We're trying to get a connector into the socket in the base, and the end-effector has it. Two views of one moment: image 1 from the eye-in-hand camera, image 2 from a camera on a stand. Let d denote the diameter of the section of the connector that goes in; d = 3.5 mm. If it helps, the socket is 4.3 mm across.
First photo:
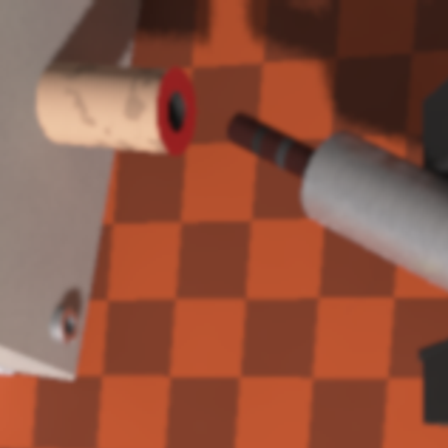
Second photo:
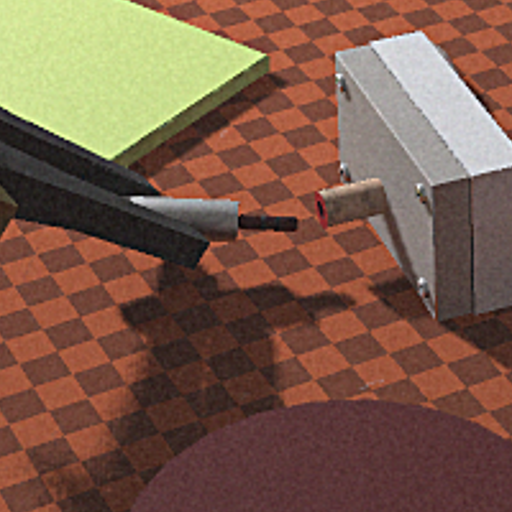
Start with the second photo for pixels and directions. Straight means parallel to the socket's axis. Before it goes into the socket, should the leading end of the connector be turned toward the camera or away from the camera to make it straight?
away
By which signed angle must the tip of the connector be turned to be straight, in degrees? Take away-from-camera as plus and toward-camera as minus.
+14°
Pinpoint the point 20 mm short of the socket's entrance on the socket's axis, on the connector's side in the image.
[239, 229]
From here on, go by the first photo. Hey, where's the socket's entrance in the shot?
[176, 112]
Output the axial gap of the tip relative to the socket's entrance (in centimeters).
0.59
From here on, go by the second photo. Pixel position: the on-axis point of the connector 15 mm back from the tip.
[233, 221]
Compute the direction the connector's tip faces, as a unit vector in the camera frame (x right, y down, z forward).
[1.00, 0.04, -0.02]
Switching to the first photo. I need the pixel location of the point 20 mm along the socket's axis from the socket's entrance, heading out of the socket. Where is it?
[344, 125]
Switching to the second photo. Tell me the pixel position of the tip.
[297, 224]
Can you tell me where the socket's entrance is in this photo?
[321, 209]
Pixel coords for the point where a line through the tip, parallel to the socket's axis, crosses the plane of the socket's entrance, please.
[321, 218]
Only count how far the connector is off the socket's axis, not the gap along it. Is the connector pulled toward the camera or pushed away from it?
pushed
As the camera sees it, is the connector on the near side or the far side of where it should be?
the far side
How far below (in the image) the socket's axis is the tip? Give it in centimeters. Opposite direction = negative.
0.21
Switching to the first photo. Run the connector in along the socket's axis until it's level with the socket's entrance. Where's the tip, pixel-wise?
[186, 121]
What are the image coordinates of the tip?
[234, 125]
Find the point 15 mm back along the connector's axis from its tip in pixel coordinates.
[339, 179]
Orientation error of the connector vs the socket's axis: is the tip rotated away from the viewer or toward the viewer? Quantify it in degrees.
11 degrees away
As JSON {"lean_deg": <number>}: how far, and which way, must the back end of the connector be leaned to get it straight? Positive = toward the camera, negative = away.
{"lean_deg": -11}
